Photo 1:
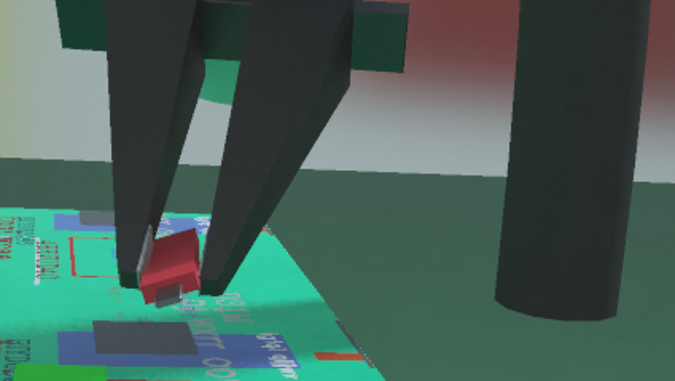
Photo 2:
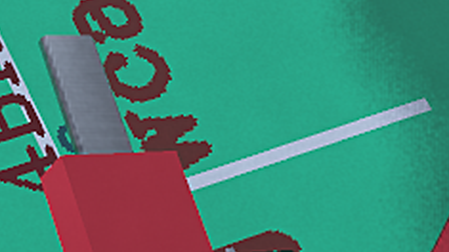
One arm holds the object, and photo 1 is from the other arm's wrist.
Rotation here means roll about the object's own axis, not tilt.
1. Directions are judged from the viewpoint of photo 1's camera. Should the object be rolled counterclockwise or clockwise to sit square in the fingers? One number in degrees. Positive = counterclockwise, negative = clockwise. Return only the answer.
-20
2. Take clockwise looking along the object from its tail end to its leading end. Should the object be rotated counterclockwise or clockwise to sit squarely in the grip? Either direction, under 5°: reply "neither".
counterclockwise
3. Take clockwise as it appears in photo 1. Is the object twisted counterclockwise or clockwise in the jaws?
counterclockwise
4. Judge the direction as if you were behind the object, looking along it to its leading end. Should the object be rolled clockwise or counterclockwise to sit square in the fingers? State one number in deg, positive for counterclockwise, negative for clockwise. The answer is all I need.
20
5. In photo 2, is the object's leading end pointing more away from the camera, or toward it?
away
